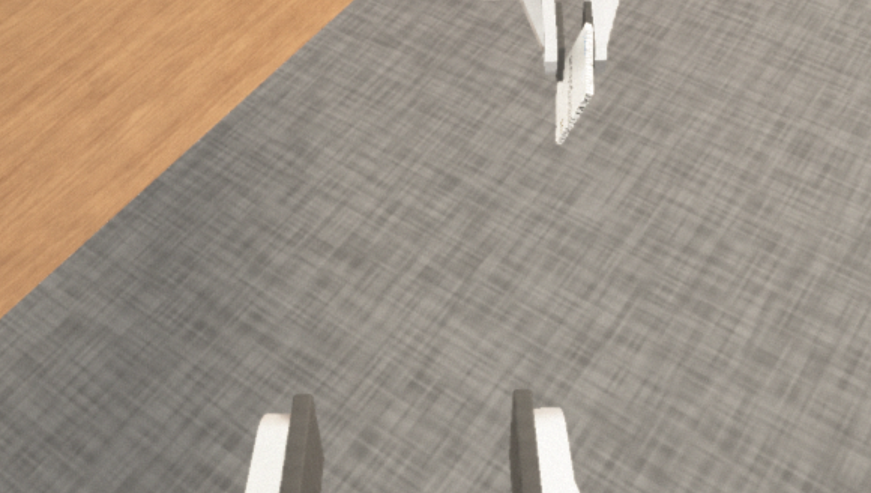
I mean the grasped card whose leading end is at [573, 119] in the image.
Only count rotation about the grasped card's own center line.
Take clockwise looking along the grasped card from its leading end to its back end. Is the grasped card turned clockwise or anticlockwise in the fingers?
clockwise
